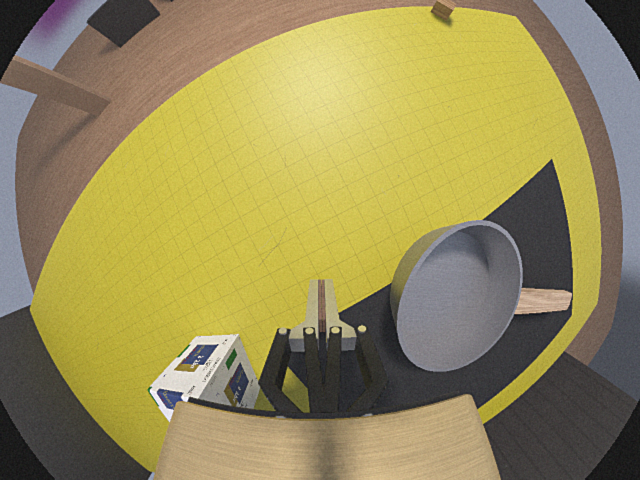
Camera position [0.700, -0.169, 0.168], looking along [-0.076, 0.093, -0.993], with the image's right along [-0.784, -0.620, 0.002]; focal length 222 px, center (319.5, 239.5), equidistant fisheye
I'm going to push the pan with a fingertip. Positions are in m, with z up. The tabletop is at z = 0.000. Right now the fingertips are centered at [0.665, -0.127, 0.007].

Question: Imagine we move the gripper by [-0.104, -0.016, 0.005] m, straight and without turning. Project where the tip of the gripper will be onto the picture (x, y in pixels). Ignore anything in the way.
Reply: [424, 338]

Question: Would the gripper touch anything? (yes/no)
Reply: yes
